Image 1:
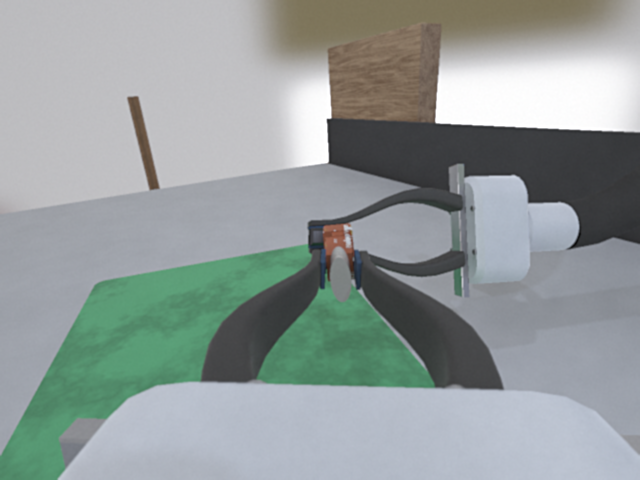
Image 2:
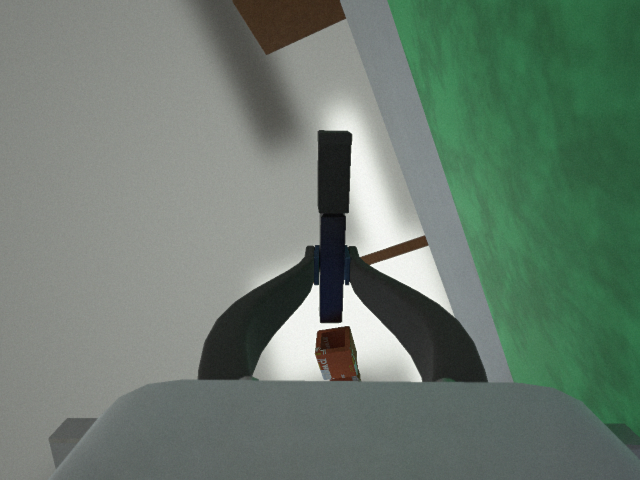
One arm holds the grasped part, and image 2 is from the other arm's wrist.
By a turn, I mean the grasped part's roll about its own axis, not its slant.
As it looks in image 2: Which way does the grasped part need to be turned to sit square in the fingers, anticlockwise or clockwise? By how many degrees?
anticlockwise, 6°
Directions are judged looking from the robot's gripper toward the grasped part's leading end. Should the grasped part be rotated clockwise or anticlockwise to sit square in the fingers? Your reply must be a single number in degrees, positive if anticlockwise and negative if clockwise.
-6
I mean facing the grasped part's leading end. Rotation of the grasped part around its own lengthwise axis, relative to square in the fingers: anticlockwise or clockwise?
clockwise
